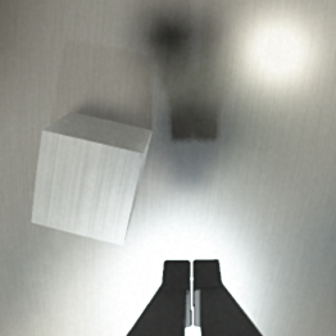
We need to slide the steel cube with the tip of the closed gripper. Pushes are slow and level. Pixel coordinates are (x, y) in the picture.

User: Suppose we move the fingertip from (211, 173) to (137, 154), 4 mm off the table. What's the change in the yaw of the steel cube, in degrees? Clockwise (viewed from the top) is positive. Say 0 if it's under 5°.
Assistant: -16

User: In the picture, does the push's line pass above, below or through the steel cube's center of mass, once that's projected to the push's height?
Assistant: Above it

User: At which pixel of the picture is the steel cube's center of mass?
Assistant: (94, 173)

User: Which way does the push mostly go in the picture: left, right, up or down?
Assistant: left
